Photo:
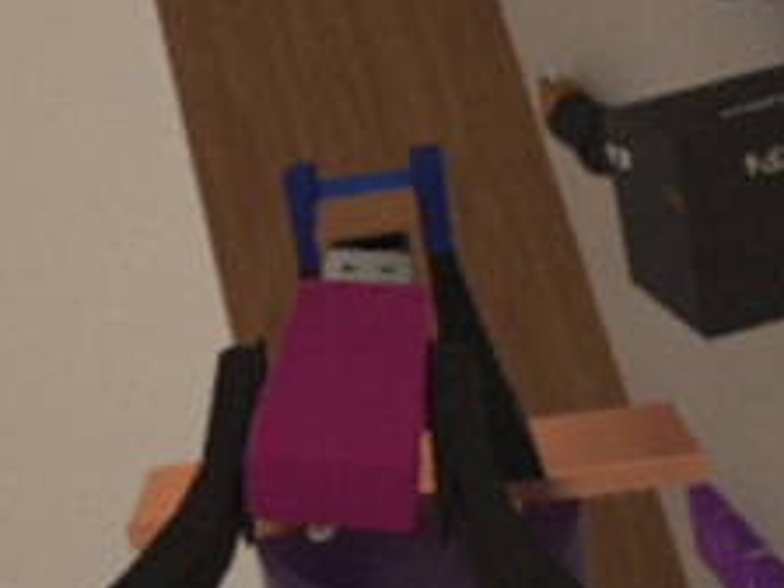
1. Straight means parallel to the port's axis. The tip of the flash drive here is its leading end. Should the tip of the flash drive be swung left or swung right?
It should be swung left.
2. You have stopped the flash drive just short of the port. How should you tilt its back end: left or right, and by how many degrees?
Right, 6°
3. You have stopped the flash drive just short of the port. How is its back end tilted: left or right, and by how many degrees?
Left, 6°
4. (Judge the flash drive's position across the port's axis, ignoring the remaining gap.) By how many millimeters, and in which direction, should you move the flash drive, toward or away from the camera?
4.2 mm away from the camera
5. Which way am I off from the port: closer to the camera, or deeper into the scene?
Closer to the camera.
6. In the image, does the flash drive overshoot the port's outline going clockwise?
Yes.
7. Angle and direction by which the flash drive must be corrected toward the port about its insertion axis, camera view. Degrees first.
9° counterclockwise
